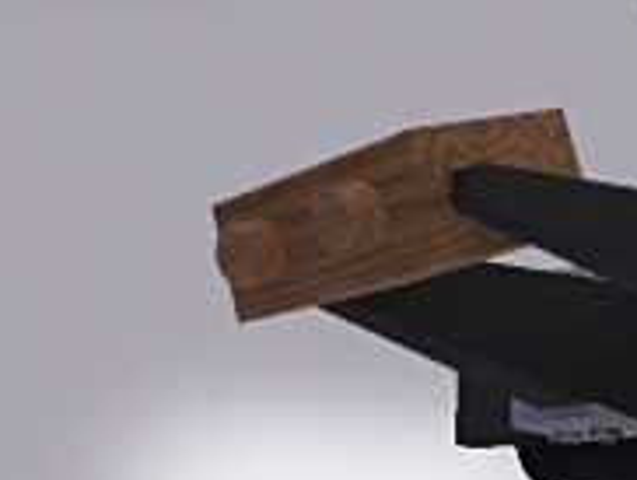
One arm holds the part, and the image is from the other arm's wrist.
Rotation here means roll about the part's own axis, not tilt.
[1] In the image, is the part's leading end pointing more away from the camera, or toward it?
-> toward
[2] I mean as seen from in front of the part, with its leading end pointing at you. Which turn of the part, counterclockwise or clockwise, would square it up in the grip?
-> clockwise
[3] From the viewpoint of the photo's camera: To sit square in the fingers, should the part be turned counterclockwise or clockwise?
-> clockwise
